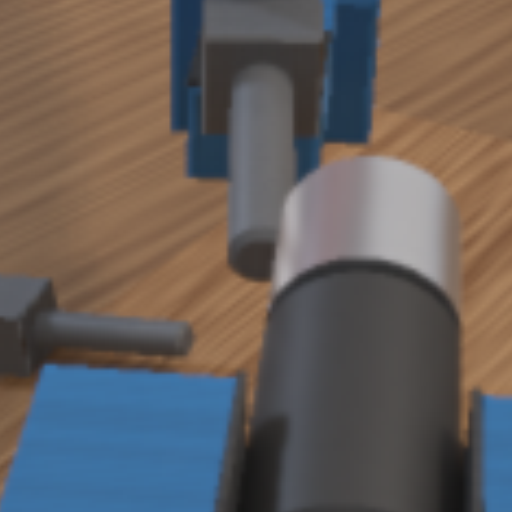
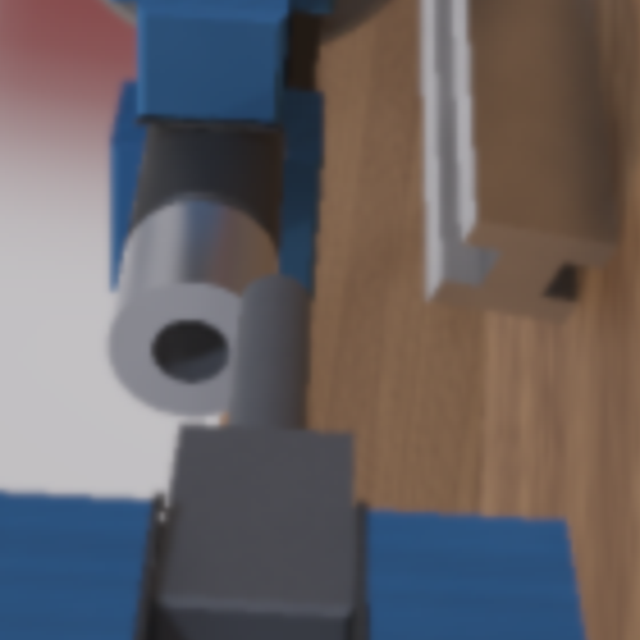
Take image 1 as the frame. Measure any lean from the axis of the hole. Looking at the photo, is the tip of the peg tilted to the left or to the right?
To the right.

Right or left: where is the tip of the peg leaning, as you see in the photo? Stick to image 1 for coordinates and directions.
right

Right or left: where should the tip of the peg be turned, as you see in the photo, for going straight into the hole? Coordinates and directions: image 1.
left

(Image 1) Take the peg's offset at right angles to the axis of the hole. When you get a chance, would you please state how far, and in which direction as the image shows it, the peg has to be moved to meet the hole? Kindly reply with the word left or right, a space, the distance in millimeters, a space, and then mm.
right 10 mm

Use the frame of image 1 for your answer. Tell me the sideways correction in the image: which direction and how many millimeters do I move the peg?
Right, 10 mm

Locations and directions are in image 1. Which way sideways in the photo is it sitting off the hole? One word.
left

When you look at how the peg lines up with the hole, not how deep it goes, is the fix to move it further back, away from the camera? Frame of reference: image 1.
No

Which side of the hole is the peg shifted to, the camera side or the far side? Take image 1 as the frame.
The far side, 9 mm.

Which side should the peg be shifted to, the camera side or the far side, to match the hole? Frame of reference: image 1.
The camera side, 9 mm.
